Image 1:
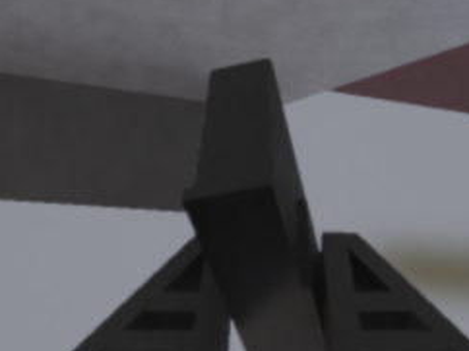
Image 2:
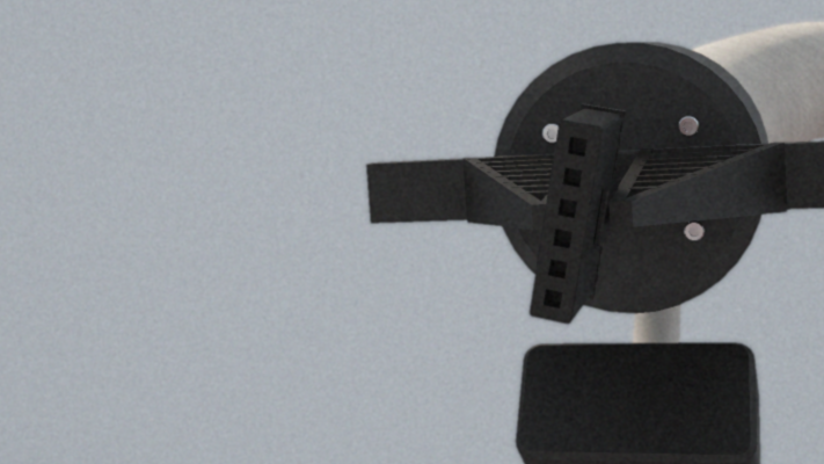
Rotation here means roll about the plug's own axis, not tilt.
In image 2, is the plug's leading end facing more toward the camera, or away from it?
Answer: Toward

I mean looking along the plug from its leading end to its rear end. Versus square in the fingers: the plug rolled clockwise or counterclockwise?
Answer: Clockwise
